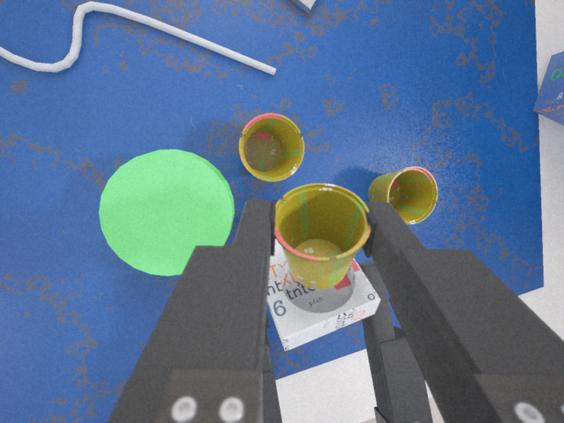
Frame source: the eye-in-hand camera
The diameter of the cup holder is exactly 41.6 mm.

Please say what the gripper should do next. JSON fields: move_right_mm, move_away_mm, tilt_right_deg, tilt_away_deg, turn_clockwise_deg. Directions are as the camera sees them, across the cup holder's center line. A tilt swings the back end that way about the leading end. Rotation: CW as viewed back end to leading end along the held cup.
{"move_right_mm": 0.2, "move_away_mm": -2.7, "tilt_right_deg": 0, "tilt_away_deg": 0, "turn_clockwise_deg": 0}

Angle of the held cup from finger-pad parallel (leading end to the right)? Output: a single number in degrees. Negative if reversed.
4
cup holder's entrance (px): x=317, y=276
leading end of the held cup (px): x=317, y=262
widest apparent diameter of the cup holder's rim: 76 px
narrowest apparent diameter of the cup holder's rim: 67 px
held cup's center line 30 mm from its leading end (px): x=319, y=227
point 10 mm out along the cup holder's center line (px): x=317, y=267
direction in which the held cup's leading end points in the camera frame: [0.06, 0.64, 0.77]
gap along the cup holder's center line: 11 mm
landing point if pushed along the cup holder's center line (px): x=317, y=272
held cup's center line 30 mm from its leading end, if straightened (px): x=319, y=227
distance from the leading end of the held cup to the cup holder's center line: 3 mm
